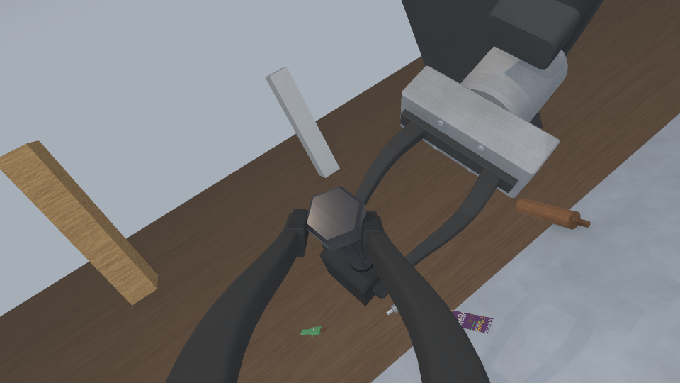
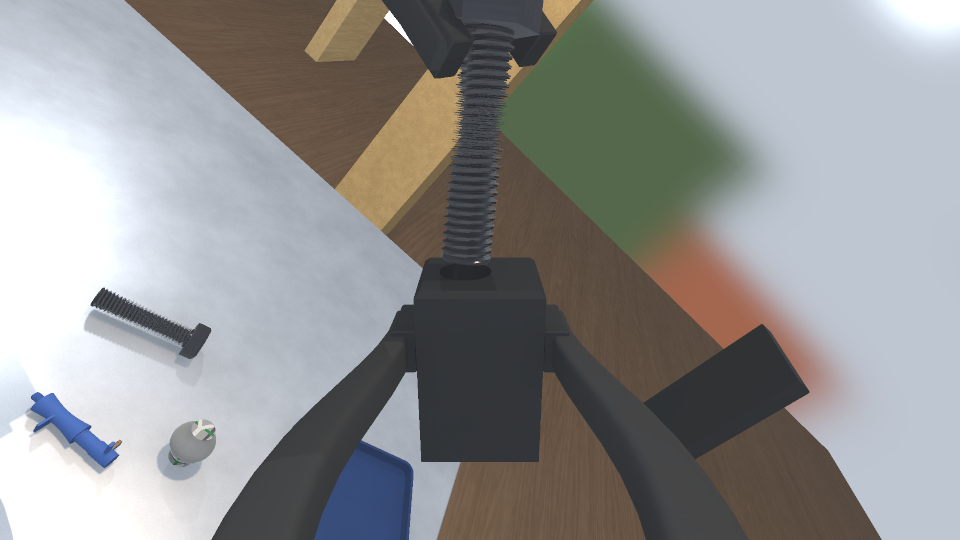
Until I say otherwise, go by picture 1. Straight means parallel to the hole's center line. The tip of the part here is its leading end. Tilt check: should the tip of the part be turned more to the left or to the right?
left
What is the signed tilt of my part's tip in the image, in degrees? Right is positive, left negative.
7.5°
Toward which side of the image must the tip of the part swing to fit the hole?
Left
